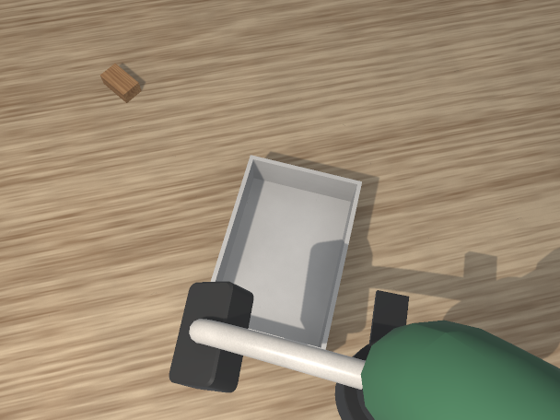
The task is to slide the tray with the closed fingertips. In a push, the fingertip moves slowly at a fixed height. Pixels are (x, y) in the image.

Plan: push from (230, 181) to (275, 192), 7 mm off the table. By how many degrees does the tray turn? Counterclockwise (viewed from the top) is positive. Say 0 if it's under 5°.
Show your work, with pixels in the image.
In the image, it goes mostly right.
The center of mass is at (283, 256).
The push's line passes above the center of mass.
Pushing right, above the center of mass, turns it clockwise.
Answer: -16
